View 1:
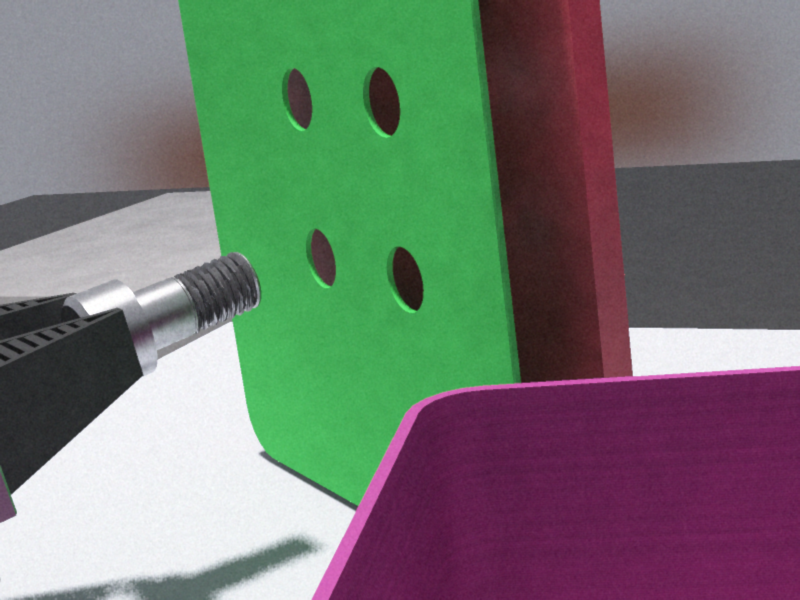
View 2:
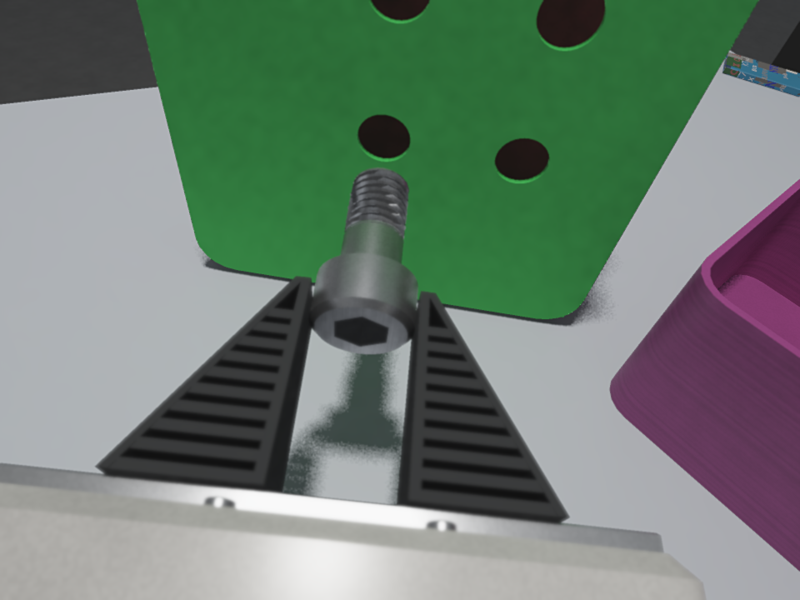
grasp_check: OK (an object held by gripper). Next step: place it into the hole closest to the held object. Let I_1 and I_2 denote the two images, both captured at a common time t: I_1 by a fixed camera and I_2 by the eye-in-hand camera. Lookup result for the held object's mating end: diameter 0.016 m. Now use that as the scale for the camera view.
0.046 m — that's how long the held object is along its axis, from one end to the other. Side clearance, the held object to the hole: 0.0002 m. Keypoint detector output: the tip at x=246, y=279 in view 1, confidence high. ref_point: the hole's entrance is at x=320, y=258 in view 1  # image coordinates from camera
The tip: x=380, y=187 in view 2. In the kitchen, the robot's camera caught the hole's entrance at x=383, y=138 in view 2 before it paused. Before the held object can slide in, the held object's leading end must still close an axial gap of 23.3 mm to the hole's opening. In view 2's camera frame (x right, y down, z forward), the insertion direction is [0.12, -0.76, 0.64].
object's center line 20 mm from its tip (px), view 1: x=178, y=307
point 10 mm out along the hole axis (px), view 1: x=287, y=266
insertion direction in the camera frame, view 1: [0.84, -0.24, 0.49]
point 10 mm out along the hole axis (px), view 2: x=379, y=158
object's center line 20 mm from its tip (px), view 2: x=373, y=243
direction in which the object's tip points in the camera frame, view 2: [0.08, -0.83, 0.54]
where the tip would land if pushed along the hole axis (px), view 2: x=391, y=139
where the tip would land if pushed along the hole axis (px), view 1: x=324, y=258

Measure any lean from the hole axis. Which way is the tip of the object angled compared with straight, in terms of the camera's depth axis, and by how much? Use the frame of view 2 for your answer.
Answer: Toward the camera, 6.6°

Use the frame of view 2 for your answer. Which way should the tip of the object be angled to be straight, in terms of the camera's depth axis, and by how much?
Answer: Away from the camera, 6.6°

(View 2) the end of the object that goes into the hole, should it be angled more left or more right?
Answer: right

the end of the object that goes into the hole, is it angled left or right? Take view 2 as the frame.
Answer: left
